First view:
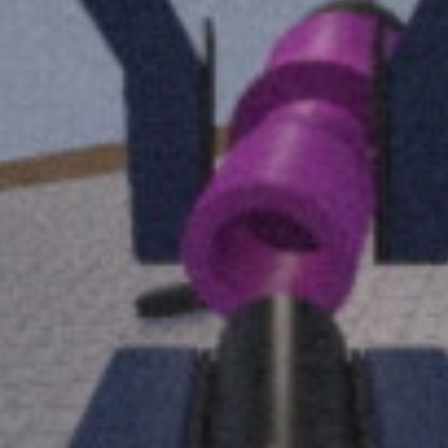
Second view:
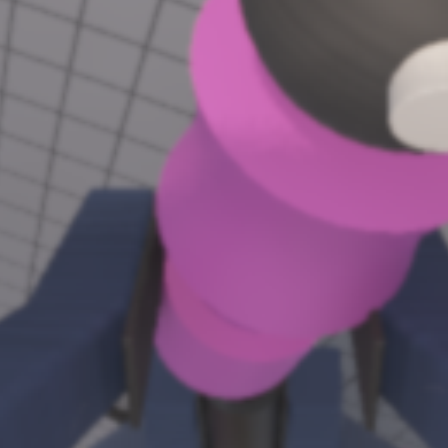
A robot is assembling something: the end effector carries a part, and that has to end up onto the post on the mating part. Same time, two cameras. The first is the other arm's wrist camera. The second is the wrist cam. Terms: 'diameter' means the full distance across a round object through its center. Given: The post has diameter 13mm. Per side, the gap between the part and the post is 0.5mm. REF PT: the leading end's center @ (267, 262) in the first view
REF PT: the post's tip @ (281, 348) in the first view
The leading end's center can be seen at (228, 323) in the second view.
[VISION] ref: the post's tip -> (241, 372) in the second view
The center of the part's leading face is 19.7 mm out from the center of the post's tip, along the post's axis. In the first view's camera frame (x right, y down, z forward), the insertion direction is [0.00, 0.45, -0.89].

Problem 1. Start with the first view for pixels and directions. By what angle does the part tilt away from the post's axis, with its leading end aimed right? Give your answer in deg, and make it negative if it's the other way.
-11
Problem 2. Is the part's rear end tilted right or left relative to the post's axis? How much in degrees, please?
11 degrees right
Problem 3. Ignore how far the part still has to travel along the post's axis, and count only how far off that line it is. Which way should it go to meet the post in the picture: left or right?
Right
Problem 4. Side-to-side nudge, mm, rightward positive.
2 mm
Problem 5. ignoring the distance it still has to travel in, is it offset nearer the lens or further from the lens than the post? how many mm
nearer the lens, 2 mm
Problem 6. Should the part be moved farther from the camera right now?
Yes
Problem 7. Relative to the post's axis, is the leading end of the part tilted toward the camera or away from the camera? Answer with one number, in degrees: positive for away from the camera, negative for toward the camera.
+9
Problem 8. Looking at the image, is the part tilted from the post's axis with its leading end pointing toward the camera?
No
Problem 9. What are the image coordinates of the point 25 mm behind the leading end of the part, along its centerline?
(305, 173)
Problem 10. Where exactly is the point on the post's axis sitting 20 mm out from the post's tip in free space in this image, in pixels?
(281, 276)
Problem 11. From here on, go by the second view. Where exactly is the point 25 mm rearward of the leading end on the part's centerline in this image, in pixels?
(268, 250)
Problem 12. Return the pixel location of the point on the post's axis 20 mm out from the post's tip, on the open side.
(240, 310)
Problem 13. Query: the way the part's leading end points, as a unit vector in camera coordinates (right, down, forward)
[-0.22, 0.40, 0.89]
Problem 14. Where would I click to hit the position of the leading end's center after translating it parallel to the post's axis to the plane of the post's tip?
(231, 383)
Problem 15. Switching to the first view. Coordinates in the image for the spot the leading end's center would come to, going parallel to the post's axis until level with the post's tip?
(264, 331)
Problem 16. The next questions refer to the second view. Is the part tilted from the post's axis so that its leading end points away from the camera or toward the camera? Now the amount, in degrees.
9 degrees away
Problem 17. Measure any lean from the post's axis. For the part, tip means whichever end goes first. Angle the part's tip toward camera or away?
toward
